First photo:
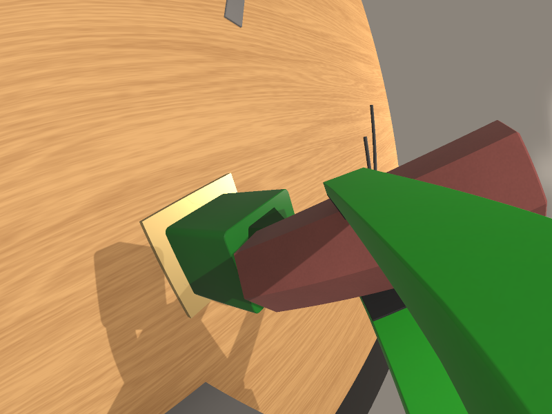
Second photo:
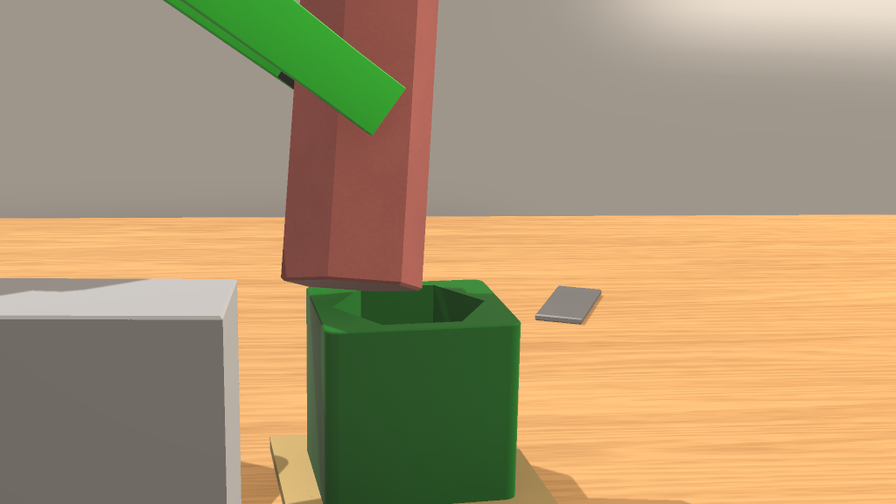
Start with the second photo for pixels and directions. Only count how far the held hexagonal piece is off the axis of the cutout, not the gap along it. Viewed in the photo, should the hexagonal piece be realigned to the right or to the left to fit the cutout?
Right
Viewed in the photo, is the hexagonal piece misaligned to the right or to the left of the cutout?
Left
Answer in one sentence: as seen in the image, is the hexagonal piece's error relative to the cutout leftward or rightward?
Its error is leftward.
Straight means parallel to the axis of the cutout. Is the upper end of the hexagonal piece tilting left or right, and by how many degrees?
Right, 3 degrees
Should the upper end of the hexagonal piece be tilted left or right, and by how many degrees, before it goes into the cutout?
Left, 3 degrees
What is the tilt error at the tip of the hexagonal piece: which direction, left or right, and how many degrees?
Left, 3°
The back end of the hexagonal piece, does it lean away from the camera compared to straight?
Yes
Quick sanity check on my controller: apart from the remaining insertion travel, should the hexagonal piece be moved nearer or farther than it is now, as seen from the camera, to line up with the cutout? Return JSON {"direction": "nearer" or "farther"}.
{"direction": "farther"}
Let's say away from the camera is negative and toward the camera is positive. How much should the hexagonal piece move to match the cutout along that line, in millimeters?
-5 mm
